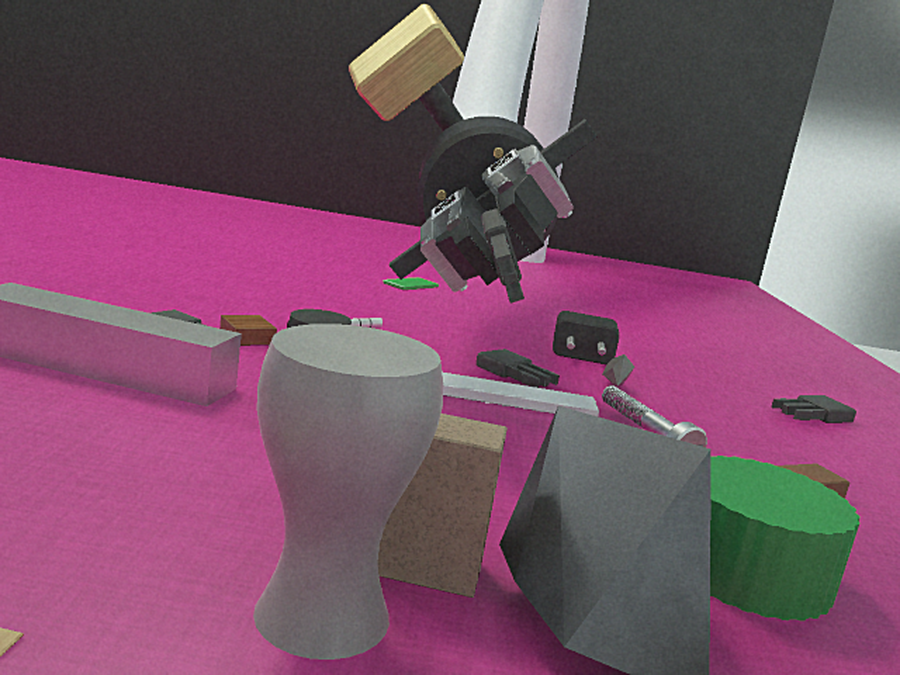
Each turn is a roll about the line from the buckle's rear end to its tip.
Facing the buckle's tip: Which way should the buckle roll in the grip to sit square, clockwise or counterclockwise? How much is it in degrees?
counterclockwise, 18°
